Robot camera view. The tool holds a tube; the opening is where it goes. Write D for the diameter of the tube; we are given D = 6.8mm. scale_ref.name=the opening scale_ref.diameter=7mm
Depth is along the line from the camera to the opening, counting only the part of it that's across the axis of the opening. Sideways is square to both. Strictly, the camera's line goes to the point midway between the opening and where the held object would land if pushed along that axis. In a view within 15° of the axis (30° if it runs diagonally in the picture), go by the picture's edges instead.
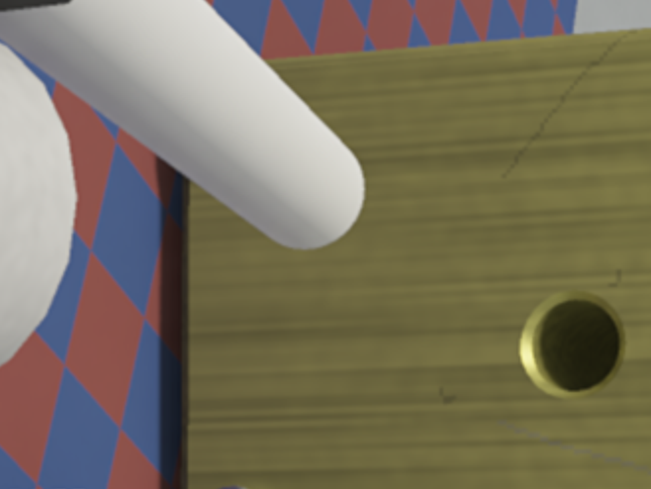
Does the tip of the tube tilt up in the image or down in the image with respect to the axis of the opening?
down

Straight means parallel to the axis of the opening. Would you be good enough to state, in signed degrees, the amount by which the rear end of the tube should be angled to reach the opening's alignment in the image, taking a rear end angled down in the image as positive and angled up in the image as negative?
+5°

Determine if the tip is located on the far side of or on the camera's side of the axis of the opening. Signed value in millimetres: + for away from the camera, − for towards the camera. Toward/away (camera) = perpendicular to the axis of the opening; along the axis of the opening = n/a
+3

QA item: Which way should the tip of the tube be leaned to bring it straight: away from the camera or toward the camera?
The tip should be leaned 10° toward the camera.

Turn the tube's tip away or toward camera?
toward

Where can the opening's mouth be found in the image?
(573,344)

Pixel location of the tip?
(305,190)

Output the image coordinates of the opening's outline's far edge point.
(532,328)

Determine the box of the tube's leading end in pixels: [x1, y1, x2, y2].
[249, 132, 363, 248]

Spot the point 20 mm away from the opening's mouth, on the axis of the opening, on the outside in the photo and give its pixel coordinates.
(487,314)

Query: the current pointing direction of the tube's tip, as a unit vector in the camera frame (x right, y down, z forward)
[0.16, 0.04, 0.99]

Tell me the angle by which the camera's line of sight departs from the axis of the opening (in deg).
18

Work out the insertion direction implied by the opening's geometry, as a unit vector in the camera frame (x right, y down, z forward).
[0.35, 0.03, 0.94]

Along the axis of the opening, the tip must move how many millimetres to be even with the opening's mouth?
49 mm

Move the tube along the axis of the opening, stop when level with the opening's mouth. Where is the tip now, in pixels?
(556,294)

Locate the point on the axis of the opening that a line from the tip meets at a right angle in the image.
(326,256)
